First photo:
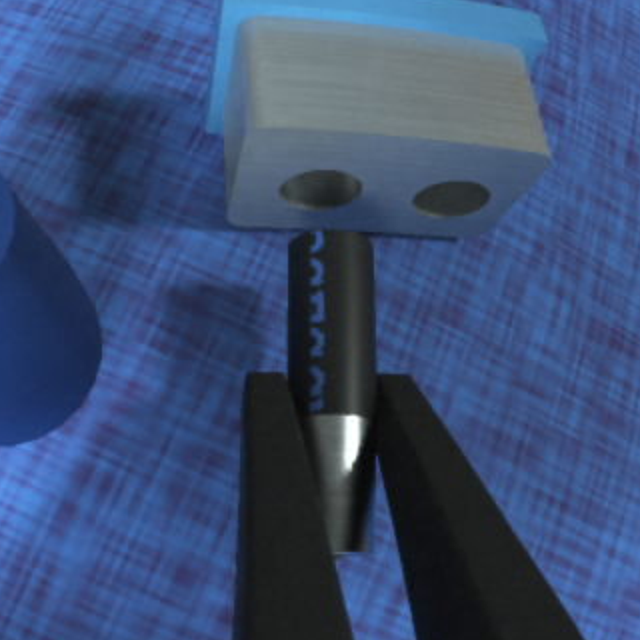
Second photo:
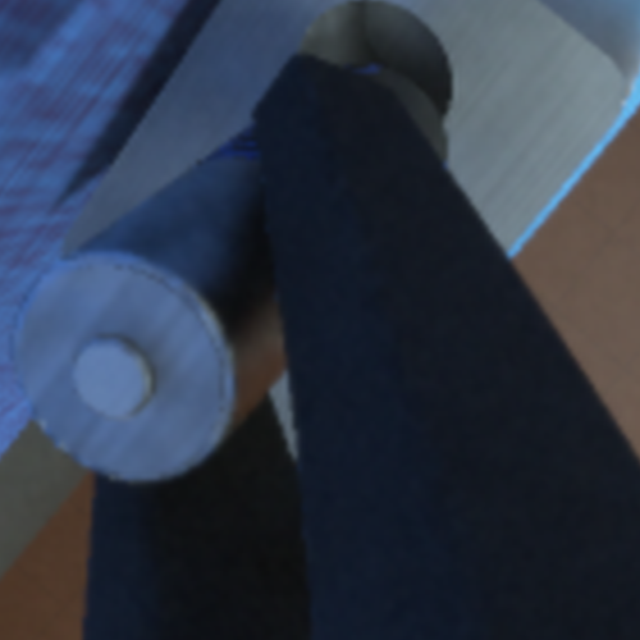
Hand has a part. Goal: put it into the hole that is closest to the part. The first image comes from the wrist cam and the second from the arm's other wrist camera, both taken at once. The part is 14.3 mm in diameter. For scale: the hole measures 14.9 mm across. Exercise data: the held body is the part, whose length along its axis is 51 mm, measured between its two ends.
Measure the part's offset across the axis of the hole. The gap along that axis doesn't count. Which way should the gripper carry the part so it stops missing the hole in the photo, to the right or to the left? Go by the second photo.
It should carry it to the left.
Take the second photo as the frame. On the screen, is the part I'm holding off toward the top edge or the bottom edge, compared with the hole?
bottom
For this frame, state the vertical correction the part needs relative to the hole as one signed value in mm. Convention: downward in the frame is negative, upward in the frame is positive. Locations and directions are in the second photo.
+2 mm
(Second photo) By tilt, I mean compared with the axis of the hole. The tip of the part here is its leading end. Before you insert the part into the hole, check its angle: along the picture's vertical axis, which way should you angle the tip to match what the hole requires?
Up
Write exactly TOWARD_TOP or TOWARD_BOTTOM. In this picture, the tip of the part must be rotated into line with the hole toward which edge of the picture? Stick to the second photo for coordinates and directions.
TOWARD_TOP
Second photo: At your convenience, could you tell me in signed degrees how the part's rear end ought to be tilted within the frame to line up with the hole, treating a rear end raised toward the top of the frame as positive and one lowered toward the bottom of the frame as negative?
-4°
